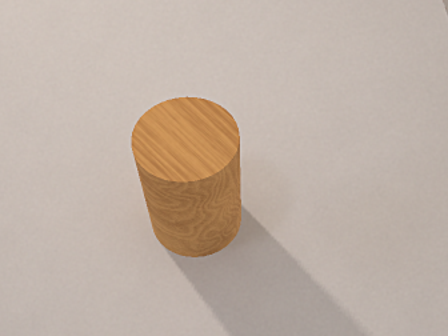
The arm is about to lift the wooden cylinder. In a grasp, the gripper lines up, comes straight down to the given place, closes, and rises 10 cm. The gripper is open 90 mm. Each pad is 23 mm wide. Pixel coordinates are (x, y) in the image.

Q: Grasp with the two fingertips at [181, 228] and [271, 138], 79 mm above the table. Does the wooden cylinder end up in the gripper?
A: No.
